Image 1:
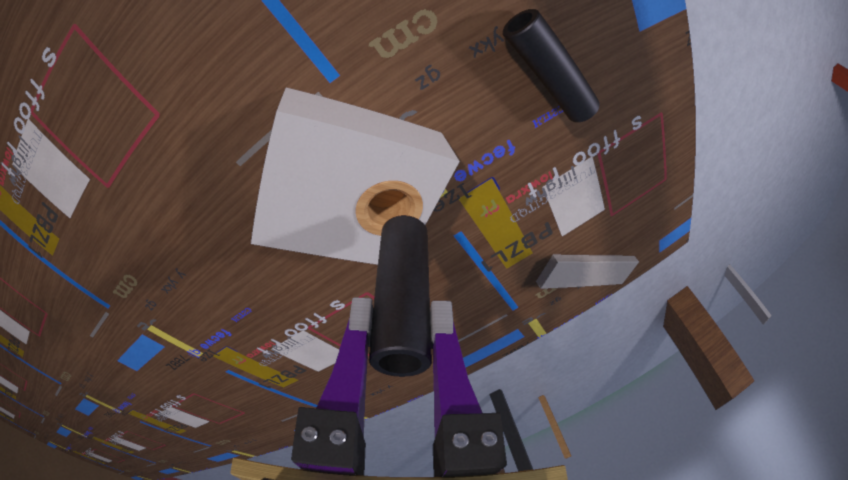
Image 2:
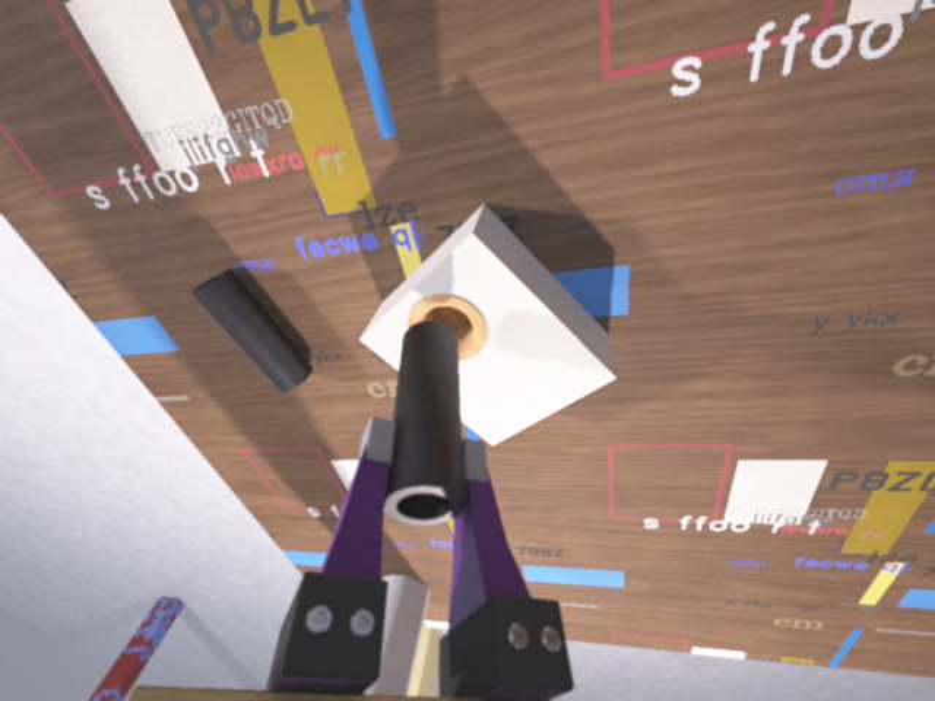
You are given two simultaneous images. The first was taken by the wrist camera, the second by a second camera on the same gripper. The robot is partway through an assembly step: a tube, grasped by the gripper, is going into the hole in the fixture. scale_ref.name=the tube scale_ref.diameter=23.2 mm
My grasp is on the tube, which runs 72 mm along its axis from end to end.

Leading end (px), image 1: (404, 233)
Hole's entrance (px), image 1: (389, 210)
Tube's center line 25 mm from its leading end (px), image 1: (403, 270)
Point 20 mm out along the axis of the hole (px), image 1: (396, 235)
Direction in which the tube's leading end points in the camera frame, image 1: [-0.04, -0.66, 0.75]
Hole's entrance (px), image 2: (446, 330)
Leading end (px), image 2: (430, 342)
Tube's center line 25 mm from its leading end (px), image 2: (428, 386)
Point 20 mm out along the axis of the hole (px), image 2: (436, 357)
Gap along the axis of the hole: 16.0 mm
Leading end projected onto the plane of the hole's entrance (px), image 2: (438, 321)
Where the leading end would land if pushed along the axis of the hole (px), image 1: (398, 213)
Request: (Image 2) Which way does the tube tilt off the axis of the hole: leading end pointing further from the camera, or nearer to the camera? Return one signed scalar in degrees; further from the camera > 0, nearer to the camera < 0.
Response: 0
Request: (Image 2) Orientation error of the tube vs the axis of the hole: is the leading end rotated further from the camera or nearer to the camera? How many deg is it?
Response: 0 degrees
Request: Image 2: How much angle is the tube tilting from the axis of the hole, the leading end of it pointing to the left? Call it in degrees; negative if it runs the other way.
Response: 12
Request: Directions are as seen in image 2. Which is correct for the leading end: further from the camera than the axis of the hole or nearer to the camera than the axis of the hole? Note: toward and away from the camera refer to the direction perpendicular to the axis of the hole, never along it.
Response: Nearer
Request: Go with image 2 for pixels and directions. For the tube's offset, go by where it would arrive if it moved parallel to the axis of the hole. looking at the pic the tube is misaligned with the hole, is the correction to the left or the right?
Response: to the right
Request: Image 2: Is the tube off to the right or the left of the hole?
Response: It's off to the left.
